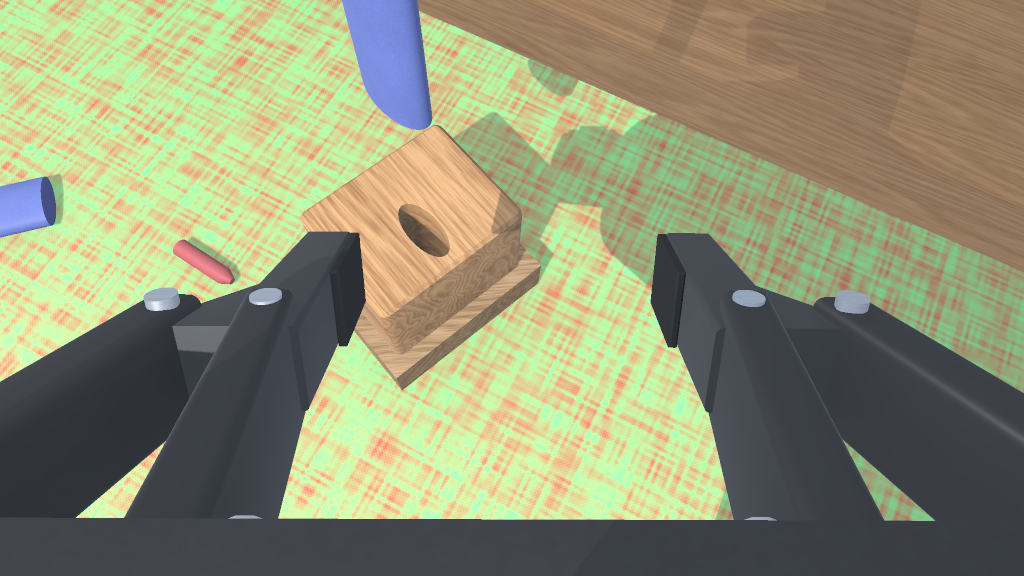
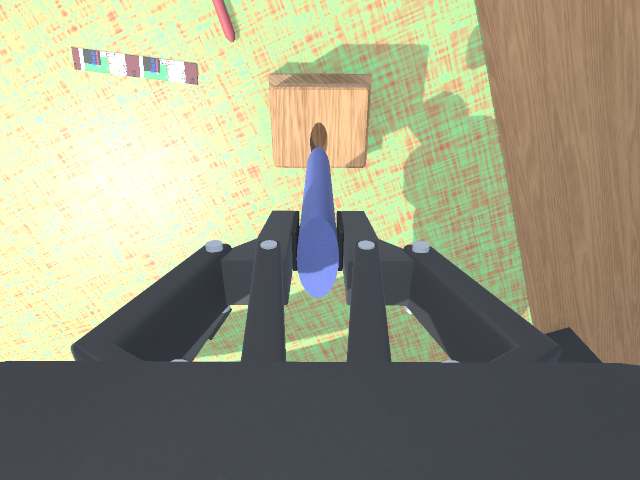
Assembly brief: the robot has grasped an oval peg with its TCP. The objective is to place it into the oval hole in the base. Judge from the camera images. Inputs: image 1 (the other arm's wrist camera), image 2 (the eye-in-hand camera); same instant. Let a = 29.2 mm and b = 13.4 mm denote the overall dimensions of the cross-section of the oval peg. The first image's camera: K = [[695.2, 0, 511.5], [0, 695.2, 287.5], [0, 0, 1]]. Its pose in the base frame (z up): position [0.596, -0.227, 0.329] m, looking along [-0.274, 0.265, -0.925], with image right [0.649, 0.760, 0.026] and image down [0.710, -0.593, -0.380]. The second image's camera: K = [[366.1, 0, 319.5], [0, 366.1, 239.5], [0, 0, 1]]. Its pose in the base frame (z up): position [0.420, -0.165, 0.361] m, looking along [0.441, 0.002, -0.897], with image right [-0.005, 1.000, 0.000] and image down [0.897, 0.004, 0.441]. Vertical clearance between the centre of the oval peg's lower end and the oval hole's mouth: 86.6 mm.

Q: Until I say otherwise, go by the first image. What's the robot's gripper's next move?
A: It's lined up and straight, so push it straight in.
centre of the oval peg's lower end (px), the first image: [396, 95]
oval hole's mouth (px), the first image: [423, 230]
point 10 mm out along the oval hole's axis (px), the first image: [421, 218]
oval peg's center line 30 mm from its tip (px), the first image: [382, 20]
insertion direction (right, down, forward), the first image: [-0.03, 0.38, 0.92]
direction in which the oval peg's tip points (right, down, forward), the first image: [-0.03, 0.38, 0.92]
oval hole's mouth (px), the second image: [318, 142]
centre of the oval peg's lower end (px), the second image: [318, 173]
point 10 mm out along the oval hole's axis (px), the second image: [318, 144]
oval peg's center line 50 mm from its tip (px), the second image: [318, 205]
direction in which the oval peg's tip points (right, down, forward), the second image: [0.00, -0.44, 0.90]
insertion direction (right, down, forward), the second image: [0.00, -0.44, 0.90]
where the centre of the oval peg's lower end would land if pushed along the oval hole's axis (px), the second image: [318, 142]
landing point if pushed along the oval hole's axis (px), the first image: [423, 230]

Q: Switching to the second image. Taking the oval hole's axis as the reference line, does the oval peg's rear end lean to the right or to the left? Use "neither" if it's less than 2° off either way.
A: neither

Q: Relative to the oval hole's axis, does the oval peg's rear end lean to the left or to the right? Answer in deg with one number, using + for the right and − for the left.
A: 0
